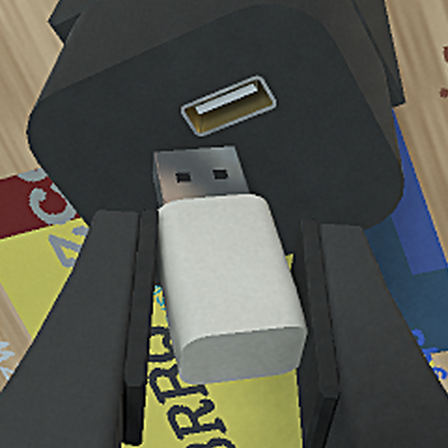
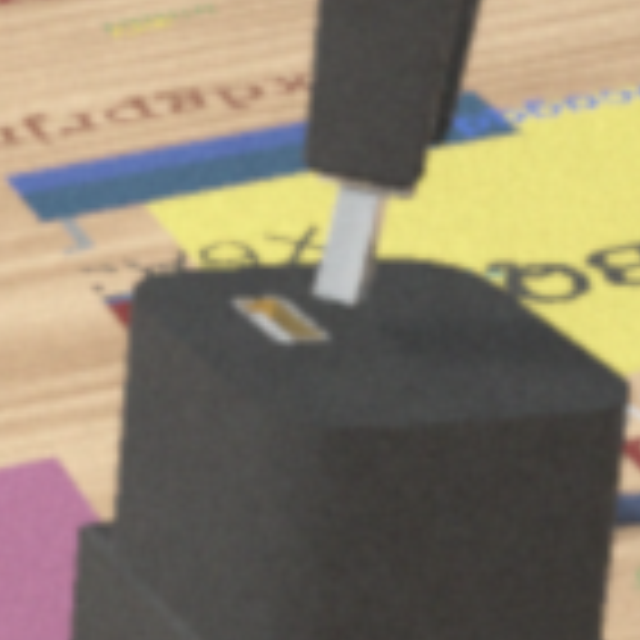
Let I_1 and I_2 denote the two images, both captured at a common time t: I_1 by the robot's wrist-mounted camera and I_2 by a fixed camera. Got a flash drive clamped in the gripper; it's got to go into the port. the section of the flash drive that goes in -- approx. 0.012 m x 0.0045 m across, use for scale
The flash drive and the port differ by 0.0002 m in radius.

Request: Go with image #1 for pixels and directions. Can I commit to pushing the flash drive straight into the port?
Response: Not yet. Tilt the flash drive's tail end 17° left and 5° closer to the camera, pivoting on its tip. Roll it 33° counterclockwise, as seen from its tail end. Move the flash drive 4 mm right and 7 mm closer to the camera. Then push it straight in.
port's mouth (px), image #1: (228, 106)
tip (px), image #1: (193, 159)
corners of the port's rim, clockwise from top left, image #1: (182, 109), (258, 78), (274, 104), (199, 134)
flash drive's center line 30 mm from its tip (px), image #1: (238, 335)
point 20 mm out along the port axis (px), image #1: (217, 195)
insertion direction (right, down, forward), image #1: [0.11, -0.54, 0.84]
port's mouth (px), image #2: (280, 319)
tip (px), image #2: (339, 299)
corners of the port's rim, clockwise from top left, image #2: (236, 302), (278, 299), (324, 337), (282, 340)
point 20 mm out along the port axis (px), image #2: (296, 142)
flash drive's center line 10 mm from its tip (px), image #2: (360, 208)
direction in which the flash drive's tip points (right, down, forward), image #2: [-0.22, 0.98, -0.01]
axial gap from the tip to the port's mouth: 5 mm
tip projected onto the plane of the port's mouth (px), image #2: (336, 340)
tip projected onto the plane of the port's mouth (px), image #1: (196, 140)
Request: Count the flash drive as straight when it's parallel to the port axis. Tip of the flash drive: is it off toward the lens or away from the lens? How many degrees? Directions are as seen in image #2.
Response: Toward the lens, 16°
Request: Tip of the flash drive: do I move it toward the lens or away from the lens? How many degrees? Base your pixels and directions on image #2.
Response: Away from the lens, 16°
